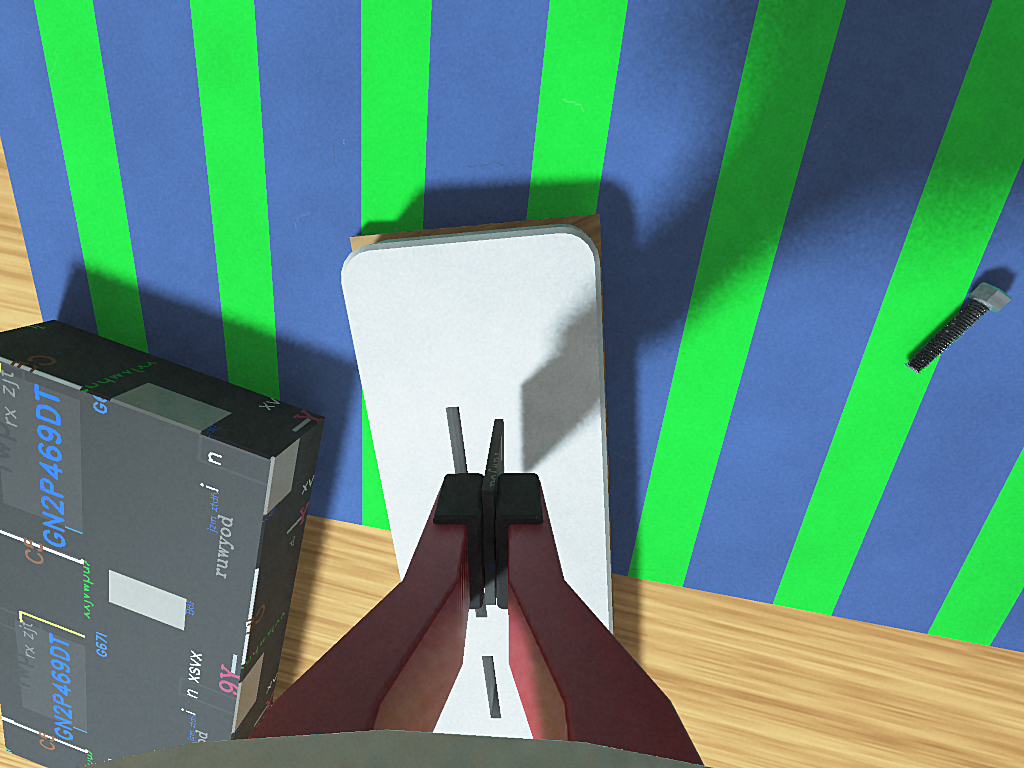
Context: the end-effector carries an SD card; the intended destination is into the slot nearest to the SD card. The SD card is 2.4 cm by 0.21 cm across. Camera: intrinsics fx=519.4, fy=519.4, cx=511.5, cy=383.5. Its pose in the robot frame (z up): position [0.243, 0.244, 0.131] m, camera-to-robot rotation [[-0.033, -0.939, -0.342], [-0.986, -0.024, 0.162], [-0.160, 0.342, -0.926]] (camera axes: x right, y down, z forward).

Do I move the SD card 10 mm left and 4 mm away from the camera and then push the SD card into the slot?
Not yet. Roll the SD card 5° counterclockwise, as seen from its tail end. Then make that move, and guide it straight in.
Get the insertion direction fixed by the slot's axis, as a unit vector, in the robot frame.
[-0.01, 0.09, -1.00]
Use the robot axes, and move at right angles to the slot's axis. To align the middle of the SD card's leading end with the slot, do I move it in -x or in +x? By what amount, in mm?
-x, 1 mm
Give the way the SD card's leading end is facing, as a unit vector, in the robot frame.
[-0.03, 0.12, -0.99]
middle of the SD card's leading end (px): (499, 466)
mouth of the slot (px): (458, 453)
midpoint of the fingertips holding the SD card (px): (492, 515)
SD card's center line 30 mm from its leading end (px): (489, 543)
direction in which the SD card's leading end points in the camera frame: [0.04, -0.32, 0.95]
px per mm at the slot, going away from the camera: 3.5
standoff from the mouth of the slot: 8 mm
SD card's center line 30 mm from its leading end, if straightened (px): (483, 546)
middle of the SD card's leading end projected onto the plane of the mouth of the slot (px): (502, 451)
